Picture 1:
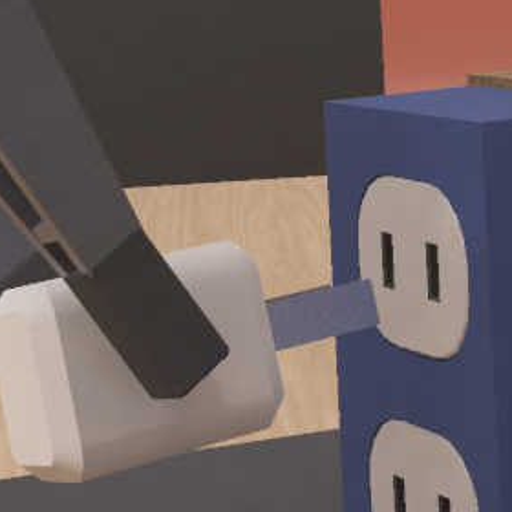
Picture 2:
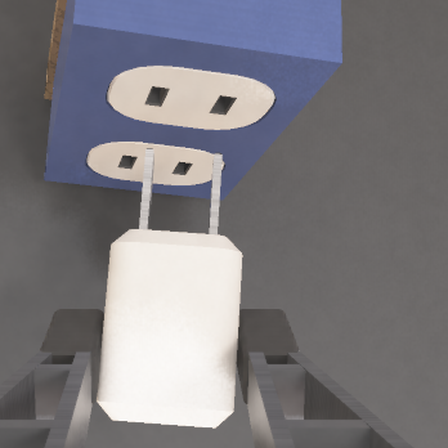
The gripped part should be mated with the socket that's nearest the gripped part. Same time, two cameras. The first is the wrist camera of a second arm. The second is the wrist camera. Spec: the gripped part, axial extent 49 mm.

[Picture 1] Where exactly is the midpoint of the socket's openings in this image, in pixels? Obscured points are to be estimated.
[409, 266]

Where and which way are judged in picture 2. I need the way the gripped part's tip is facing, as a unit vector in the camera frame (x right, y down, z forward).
[0.07, -0.97, 0.23]

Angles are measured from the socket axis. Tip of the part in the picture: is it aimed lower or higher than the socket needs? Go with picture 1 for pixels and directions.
higher

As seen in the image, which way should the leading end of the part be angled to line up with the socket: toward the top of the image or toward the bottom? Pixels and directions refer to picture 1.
bottom

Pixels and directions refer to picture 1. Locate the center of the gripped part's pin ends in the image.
[354, 303]

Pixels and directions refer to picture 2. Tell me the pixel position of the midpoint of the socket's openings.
[190, 101]

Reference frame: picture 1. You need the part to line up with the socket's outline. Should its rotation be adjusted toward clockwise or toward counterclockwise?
It should be adjusted toward clockwise.

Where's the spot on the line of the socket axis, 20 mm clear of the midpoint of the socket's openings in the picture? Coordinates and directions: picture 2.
[185, 202]

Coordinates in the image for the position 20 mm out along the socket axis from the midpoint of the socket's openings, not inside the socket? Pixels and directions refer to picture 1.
[284, 285]

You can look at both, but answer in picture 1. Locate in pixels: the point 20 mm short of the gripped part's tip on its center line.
[225, 336]

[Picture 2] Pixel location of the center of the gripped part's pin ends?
[184, 154]

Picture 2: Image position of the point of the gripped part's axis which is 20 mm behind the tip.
[176, 259]

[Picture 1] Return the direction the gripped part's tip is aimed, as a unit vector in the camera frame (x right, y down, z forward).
[0.86, -0.13, 0.49]

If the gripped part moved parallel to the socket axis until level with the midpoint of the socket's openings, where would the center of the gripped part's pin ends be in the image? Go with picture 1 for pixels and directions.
[411, 294]

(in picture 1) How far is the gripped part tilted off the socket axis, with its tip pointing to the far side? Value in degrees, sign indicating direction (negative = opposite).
-2

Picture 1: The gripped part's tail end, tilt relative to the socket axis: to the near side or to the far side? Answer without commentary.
Far side

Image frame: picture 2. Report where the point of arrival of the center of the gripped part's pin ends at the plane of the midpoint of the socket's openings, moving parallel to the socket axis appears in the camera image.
[186, 109]

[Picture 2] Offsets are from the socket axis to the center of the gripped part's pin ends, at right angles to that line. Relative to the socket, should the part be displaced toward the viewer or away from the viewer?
Toward the viewer

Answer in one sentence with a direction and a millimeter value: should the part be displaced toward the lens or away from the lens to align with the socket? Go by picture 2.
It should be displaced 3.9 mm toward the lens.
